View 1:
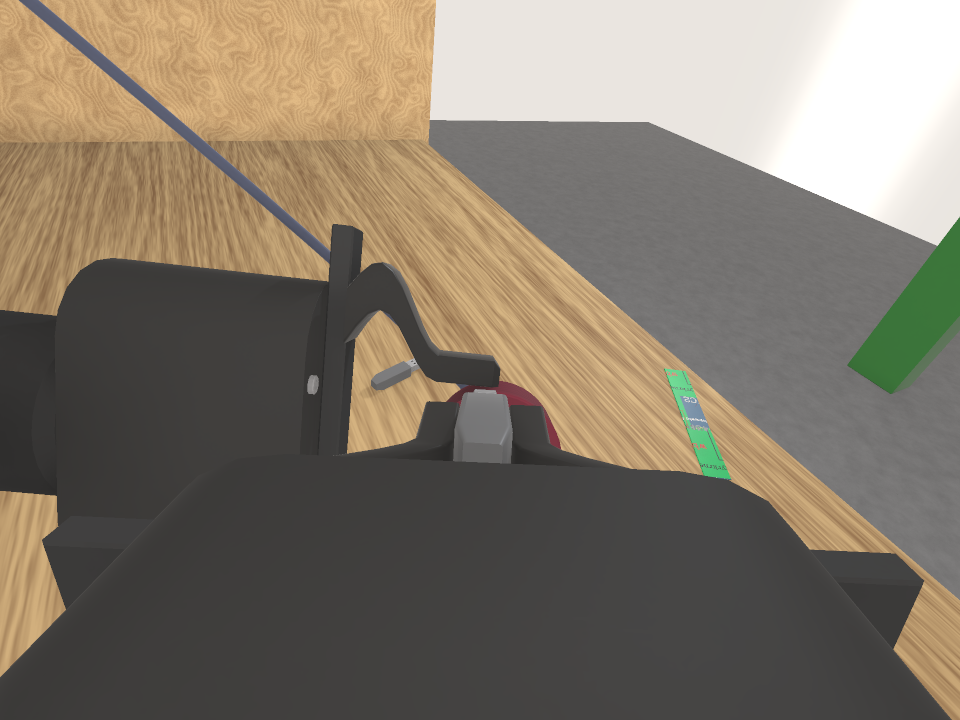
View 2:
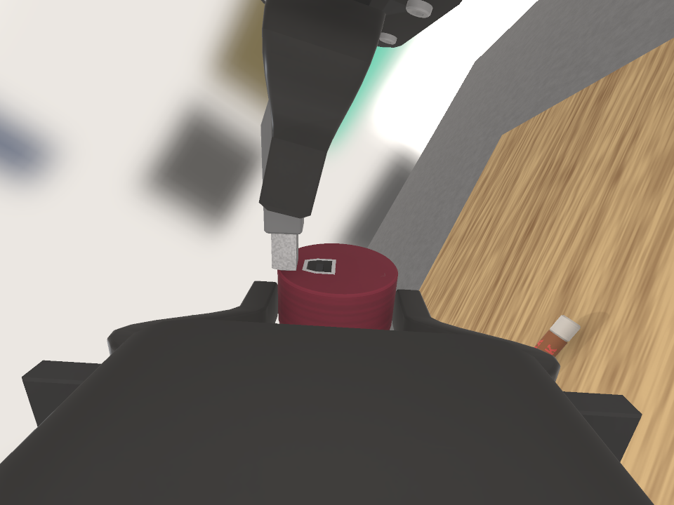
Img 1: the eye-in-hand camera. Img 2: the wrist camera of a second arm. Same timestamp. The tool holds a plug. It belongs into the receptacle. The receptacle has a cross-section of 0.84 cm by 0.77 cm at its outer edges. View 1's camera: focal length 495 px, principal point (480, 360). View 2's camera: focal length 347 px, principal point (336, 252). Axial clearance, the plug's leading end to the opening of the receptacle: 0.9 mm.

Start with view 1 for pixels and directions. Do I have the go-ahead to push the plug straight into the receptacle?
Not yet. Twist the plug 3.2° clockwise, as seen from its rear end. Move the plug 1.7 mm to the right and 10.6 mm away from the viewer. Then push it straight in.
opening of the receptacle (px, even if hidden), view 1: (490, 439)
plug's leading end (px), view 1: (484, 402)
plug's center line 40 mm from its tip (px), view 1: (482, 450)
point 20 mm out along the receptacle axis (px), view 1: (490, 465)
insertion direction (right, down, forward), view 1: [0.02, -0.14, 0.99]
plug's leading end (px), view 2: (285, 265)
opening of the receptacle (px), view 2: (319, 265)
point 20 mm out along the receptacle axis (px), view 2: (321, 203)
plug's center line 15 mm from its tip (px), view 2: (284, 218)
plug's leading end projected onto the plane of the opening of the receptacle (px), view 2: (285, 267)
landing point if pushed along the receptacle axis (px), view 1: (484, 402)
